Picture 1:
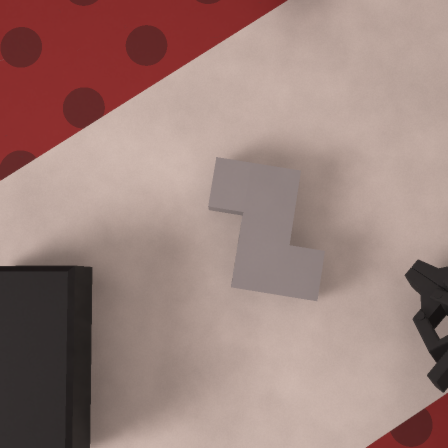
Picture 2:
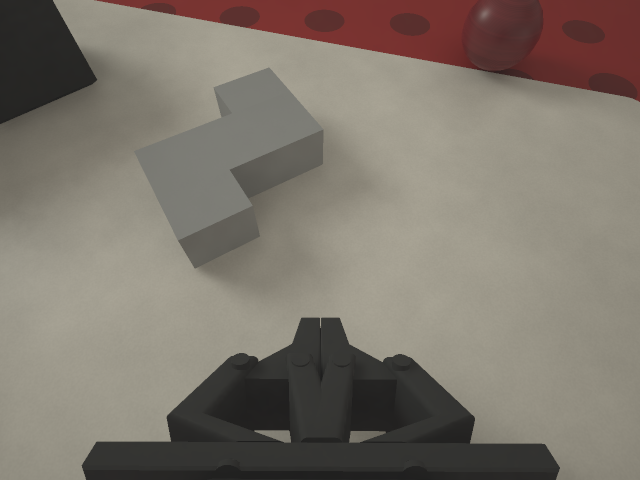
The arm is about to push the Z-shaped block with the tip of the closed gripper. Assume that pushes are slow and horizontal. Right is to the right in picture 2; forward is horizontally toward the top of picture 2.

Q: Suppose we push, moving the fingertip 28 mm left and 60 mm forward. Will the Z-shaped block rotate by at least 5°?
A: No

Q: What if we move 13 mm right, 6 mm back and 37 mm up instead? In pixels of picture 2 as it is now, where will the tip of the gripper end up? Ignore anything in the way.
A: (379, 319)

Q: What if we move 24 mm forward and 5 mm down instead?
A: (320, 277)
